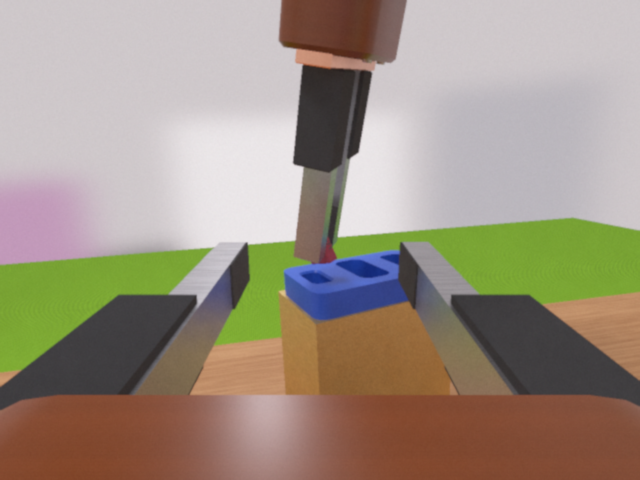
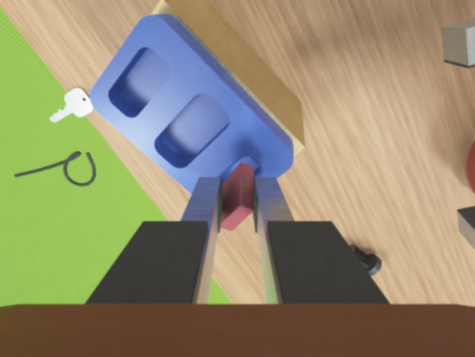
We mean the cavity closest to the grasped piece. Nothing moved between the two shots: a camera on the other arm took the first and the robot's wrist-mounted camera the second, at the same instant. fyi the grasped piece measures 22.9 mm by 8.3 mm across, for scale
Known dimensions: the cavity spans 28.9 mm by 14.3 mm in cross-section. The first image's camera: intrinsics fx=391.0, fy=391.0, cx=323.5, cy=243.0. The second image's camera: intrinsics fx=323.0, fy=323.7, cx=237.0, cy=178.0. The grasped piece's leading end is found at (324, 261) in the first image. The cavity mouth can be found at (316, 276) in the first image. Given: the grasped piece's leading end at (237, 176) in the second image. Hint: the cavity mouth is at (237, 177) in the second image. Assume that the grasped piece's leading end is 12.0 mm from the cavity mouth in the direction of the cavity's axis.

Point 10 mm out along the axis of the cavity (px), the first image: (315, 263)
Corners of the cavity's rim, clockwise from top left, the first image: (299, 273), (316, 269), (334, 280), (315, 283)
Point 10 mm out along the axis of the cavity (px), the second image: (235, 185)
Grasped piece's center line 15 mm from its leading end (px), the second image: (236, 197)
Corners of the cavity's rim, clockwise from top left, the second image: (213, 183), (246, 154), (263, 171), (229, 198)
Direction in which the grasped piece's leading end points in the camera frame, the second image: [0.02, -0.75, 0.66]
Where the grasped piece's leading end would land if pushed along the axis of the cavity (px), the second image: (240, 166)
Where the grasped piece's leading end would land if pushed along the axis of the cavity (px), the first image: (325, 277)
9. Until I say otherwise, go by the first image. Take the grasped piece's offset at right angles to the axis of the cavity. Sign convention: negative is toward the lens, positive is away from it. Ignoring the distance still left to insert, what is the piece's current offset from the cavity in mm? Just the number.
-4.1
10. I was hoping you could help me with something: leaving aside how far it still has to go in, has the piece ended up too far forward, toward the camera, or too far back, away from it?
forward
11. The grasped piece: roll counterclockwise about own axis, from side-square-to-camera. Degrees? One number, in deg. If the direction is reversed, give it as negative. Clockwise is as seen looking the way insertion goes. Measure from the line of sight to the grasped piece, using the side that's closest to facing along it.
33
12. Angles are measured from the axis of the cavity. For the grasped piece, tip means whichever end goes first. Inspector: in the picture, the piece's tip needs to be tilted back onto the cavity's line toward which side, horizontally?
Left
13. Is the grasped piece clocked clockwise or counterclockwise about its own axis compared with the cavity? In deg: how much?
13 degrees counterclockwise
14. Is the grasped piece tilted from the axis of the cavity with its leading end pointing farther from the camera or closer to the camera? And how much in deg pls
1 degree closer
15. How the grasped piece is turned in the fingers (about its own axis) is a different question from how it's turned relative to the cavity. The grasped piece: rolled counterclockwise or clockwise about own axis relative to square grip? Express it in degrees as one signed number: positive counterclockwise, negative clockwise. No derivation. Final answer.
-30
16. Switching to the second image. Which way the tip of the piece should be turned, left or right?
It should be turned to the right.
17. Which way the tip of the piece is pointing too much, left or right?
It points too much to the left.
